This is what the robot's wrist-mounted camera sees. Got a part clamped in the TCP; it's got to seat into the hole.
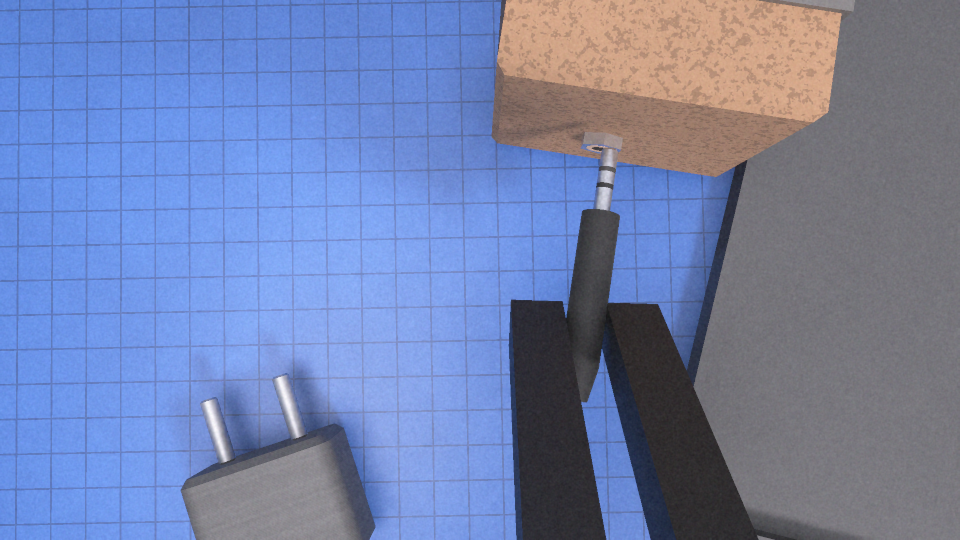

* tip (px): (610, 149)
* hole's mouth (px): (600, 149)
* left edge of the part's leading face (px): (604, 148)
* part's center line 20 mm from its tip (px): (596, 242)
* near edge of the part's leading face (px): (610, 147)
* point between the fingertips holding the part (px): (582, 323)
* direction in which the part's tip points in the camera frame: [0.16, -0.97, 0.16]
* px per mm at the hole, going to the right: 4.4
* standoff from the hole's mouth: 4 mm
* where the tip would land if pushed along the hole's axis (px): (612, 130)
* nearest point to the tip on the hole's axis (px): (597, 165)

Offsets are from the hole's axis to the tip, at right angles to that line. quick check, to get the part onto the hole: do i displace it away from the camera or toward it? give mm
away from the camera, 19 mm

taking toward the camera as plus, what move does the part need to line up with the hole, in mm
-19 mm

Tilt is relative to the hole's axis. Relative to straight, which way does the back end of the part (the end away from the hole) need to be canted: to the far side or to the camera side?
Far side

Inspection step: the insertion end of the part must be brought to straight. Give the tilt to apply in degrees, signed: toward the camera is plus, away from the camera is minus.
7°
